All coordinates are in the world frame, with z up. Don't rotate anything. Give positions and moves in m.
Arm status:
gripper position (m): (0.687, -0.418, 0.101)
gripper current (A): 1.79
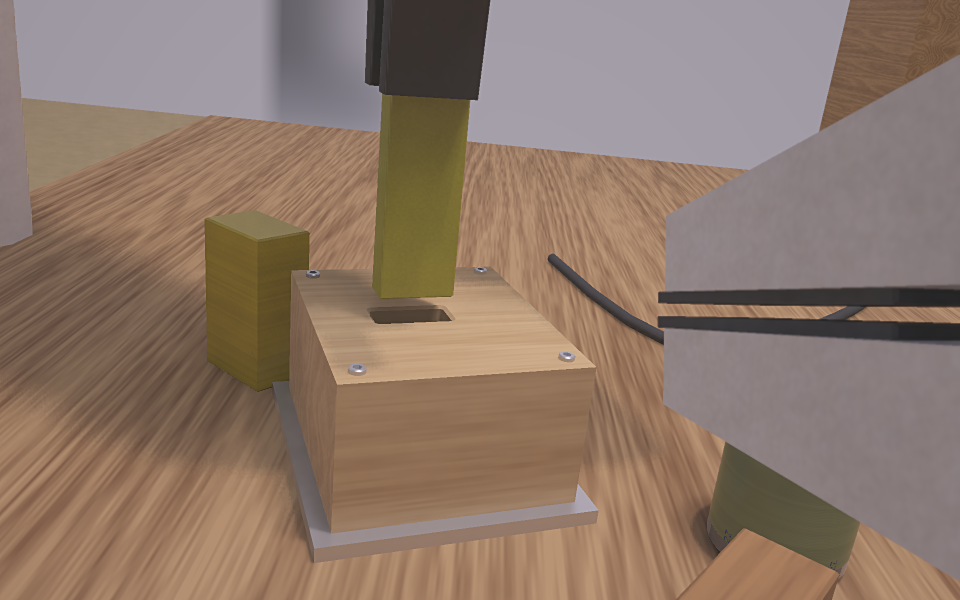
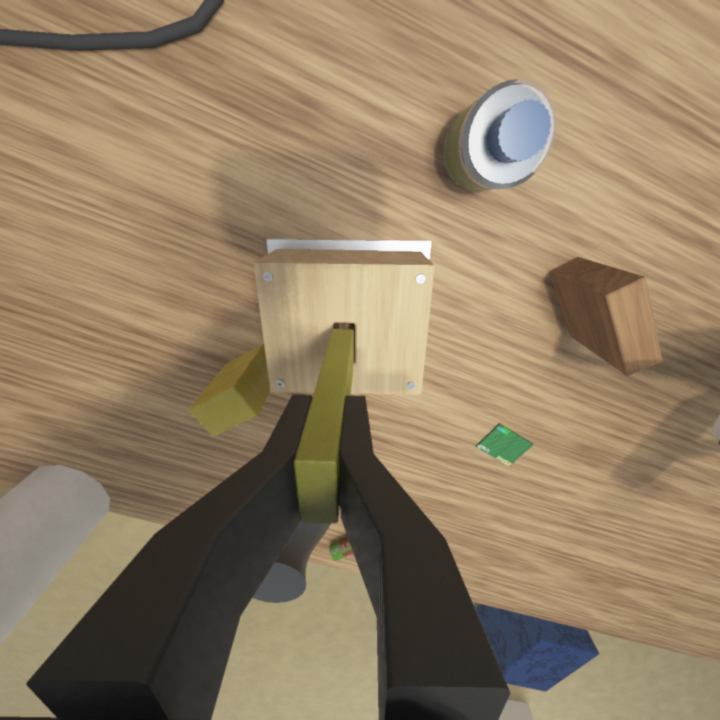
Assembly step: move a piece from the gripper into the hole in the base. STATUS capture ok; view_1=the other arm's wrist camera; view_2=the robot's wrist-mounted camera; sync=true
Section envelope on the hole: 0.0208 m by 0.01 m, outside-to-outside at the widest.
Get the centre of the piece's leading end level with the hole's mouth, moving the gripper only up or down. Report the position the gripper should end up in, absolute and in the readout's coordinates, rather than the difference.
(0.687, -0.418, 0.095)
